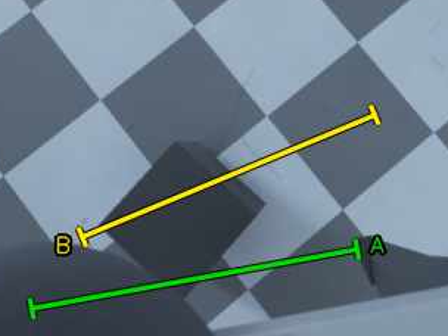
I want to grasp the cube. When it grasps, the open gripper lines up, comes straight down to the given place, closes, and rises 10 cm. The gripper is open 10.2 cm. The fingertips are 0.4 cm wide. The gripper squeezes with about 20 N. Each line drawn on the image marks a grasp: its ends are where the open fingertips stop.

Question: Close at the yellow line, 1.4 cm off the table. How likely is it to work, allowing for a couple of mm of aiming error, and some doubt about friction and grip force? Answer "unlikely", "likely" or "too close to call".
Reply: likely
